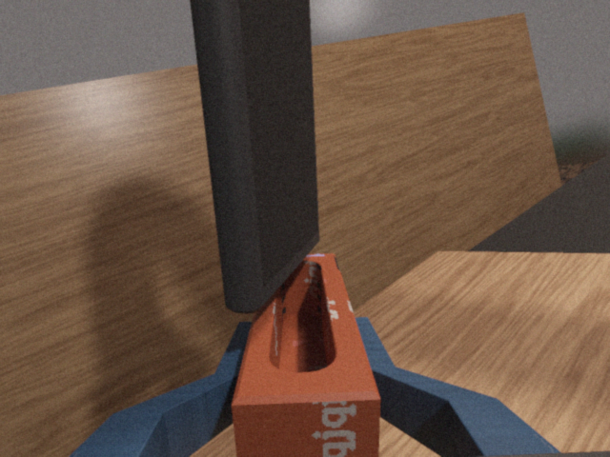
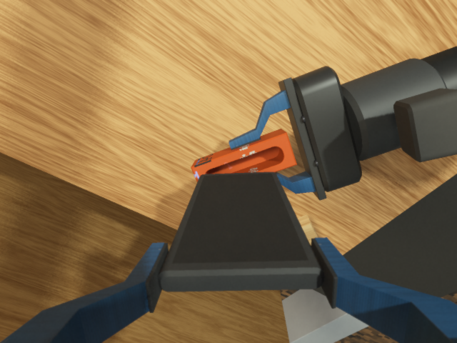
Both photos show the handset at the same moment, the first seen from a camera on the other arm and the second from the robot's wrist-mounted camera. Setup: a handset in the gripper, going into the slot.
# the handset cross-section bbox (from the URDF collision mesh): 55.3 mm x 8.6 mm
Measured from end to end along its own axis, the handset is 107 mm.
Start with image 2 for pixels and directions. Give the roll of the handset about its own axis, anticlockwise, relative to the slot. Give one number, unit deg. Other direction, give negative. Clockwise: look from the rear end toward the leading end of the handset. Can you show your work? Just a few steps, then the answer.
Across its leading end, its midline runs from (201, 179) to (274, 176)
Matched to the slot, that would run from (204, 189) to (272, 166)
So it's rolled about 18° clockwise
Final answer: -18
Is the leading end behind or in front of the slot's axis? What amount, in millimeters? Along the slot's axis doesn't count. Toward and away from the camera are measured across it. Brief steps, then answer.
Image 2: leading end at (237, 178), slot at (243, 167)
Image 1: leading end at (283, 269), slot at (301, 298)
Let g be the gap along the axis, d the offset away from image 2's camera, and s the offset to the right in image 2
s ≈ -5.0 mm
In image 2 it looks 7.3 mm out along the axis: 0.26 g + 0.96 d + 0.05 s = 7.3
In image 1 it looks 8.3 mm out along the axis: 0.9 g + 0.12 d - 0.43 s = 8.3
Solving: g = 6.0 mm, d = 6.2 mm
Final answer: Behind, 6.2 mm
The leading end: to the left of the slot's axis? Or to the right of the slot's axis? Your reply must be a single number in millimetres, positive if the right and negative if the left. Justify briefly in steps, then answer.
Leading end at (237, 178), slot at (243, 167)
Gap along the axis ≈ 6.0 mm
Pushed straight in, it lands at (237, 175)
Its miss has a component of 6.9 px to the left
Scale that way ≈ 1.36 px/mm
Offset = 6.9 / 1.36 = 5.1 mm
Final answer: -5.1
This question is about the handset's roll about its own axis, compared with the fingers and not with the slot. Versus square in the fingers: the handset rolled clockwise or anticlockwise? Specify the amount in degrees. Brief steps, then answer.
Across its leading end, its midline runs from (201, 179) to (274, 176)
Square in the fingers, that would run from (201, 179) to (274, 176)
So it's rolled about 0°
Final answer: 0°
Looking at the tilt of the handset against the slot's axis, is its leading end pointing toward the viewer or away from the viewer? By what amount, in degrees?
Toward, 1°
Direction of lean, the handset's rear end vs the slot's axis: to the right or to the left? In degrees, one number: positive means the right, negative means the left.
0
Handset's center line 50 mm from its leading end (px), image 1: (270, 80)
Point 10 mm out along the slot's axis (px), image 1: (299, 263)
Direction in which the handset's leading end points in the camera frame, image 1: [0.05, 0.97, 0.25]
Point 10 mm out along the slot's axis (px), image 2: (244, 170)
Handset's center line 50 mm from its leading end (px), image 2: (238, 208)
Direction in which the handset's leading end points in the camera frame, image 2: [0.03, -0.30, 0.95]
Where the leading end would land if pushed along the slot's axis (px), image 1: (284, 288)
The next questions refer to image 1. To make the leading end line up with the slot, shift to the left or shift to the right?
Right
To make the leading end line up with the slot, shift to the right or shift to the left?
Right
